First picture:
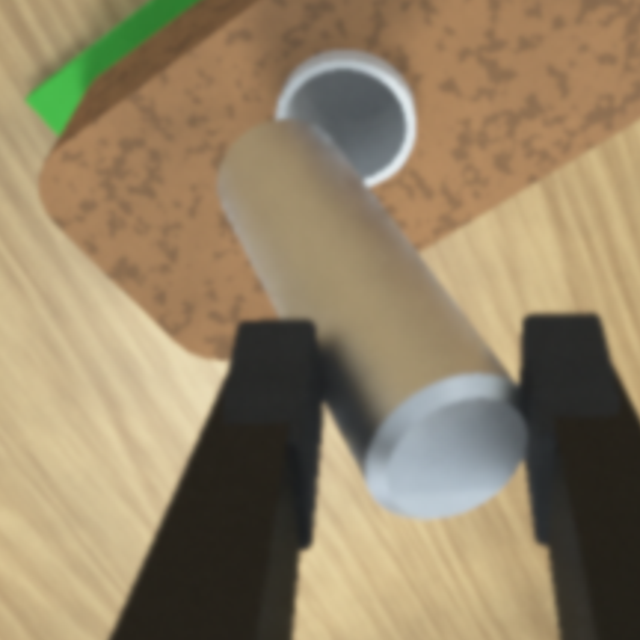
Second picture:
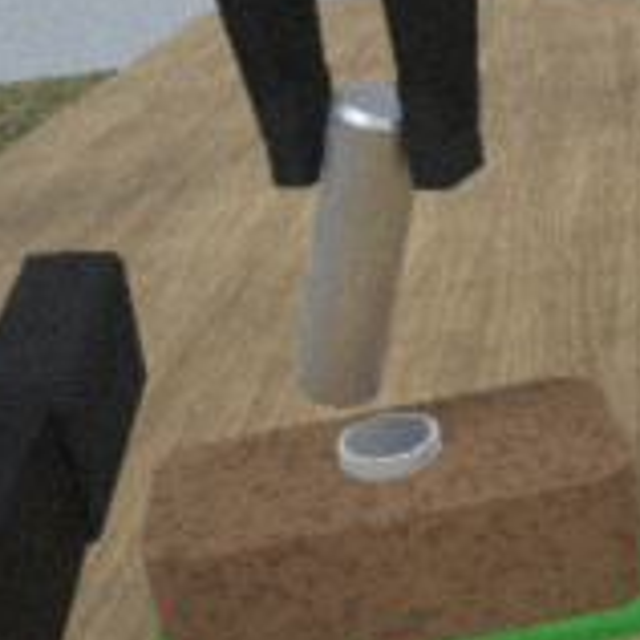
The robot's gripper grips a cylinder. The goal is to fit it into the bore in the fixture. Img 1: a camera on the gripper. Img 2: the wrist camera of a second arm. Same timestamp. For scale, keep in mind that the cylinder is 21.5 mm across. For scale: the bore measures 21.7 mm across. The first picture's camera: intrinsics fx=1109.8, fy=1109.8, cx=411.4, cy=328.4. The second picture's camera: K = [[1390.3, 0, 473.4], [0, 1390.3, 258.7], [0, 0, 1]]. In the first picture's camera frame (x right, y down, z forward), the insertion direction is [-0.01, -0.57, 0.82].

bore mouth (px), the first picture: x=345, y=126
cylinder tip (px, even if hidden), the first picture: x=278, y=174
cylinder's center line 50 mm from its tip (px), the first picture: x=381, y=337
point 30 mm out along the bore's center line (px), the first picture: x=337, y=209
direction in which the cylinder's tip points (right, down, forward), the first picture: [-0.37, -0.54, 0.76]
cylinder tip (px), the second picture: x=335, y=385
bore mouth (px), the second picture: x=387, y=436
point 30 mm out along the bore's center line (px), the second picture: x=366, y=323
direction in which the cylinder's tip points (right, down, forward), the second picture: [-0.18, 0.85, 0.50]
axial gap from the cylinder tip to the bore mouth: 14 mm
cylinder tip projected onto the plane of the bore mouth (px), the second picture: x=345, y=436
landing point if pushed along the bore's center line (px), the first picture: x=285, y=138
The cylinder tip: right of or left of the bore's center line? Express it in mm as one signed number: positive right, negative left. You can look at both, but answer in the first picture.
-10
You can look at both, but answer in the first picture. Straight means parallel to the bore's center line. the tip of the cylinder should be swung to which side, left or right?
right
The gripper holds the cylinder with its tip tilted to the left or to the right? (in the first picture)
The tip is tilted to the left.
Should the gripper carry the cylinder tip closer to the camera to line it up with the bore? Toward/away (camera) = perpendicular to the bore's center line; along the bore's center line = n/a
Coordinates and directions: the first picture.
yes
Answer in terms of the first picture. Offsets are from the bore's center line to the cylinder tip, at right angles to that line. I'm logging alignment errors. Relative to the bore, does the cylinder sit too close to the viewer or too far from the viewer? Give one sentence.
It sits too far from the viewer.
